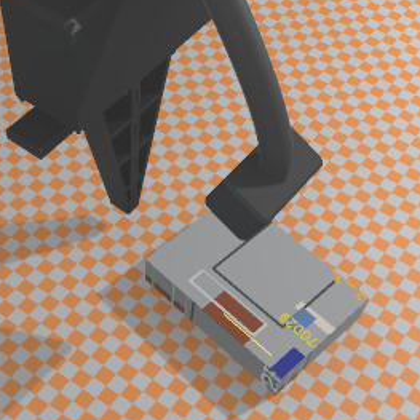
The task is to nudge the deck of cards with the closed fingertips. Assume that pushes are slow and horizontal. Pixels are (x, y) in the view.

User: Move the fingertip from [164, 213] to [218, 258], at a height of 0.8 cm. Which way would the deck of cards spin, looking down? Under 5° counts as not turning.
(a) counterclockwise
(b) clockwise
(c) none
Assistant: c
